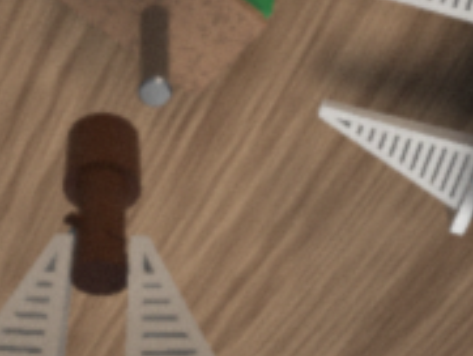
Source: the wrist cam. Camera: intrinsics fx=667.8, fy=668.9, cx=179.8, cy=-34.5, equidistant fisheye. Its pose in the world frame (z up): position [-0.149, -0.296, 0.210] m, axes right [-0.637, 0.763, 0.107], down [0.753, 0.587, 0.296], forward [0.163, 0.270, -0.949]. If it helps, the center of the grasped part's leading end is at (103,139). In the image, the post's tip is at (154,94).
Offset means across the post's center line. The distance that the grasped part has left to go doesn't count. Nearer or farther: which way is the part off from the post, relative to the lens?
Farther
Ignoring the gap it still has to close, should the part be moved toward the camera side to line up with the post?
Yes
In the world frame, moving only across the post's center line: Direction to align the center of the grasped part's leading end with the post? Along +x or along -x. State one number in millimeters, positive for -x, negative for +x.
19
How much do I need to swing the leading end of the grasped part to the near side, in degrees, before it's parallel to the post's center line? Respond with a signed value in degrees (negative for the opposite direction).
-4
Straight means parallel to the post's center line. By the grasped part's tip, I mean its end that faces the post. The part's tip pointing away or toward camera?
toward
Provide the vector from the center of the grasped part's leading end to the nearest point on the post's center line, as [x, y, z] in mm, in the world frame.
[-18.6, 2.2, 2.2]
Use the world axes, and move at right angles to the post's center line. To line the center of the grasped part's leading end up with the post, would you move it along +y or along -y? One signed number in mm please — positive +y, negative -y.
2
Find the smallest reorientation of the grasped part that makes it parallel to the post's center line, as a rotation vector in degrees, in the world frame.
[4, -2, -1]
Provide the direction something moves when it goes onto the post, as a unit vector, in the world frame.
[-0.12, 0.00, -0.99]
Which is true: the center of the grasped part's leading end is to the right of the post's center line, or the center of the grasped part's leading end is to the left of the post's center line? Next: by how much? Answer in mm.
Left, 13 mm
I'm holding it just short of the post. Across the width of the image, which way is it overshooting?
To the left.
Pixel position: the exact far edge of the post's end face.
(153,106)
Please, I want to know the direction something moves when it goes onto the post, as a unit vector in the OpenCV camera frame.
[-0.03, -0.38, 0.92]
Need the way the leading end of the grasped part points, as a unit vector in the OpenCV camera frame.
[-0.07, -0.45, 0.89]
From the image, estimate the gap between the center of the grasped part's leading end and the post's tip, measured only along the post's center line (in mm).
2 mm
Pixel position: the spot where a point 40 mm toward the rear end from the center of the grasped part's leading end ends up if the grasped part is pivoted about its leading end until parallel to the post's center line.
(92,249)
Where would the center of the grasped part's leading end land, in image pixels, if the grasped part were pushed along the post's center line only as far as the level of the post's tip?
(104,134)
